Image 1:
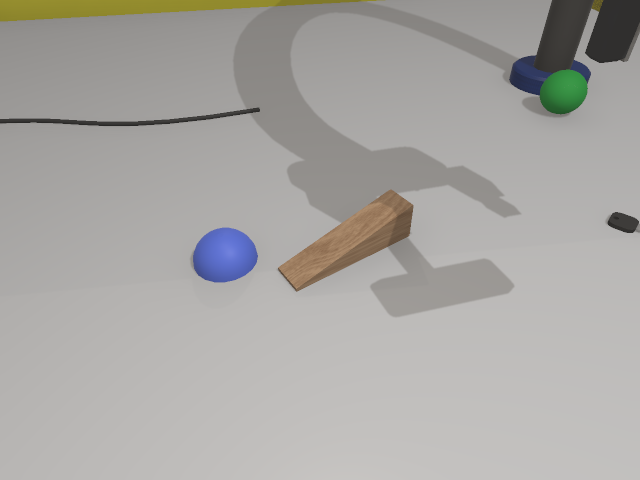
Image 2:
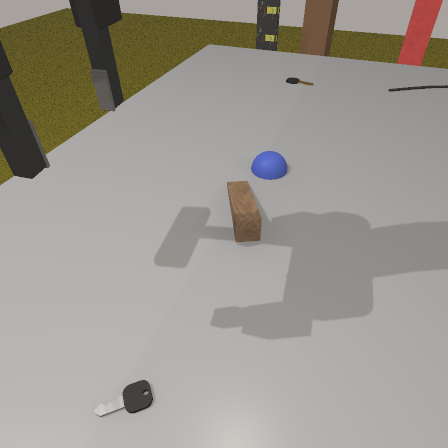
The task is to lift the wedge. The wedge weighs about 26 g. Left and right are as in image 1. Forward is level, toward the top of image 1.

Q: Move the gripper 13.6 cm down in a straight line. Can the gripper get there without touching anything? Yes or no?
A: Yes
